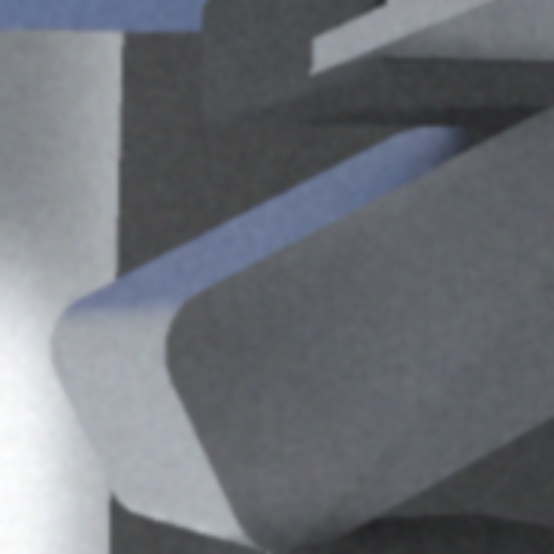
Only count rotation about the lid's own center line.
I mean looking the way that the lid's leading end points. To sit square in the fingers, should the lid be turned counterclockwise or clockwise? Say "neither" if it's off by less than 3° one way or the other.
clockwise
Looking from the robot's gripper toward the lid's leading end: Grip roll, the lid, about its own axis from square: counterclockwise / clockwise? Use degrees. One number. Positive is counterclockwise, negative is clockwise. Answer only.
26
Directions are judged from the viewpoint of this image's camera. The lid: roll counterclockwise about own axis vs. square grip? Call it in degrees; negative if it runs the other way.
26
